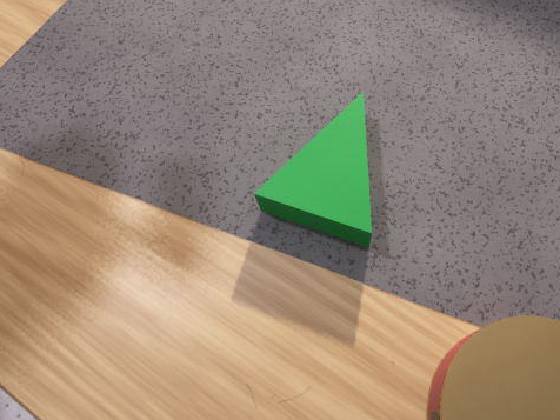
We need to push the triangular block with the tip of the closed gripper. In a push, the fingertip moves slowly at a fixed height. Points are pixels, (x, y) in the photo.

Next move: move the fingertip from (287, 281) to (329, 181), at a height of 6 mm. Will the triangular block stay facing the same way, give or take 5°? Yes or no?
Yes
